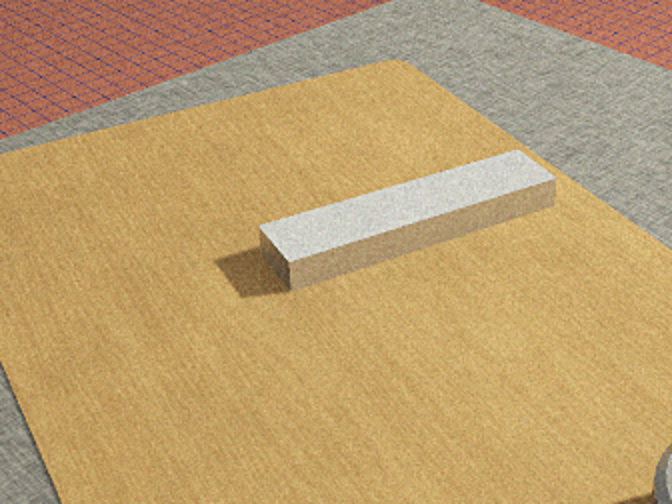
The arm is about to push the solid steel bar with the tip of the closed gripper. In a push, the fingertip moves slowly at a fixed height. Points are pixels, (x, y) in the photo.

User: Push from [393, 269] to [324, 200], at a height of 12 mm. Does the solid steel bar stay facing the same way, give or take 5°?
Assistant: No.
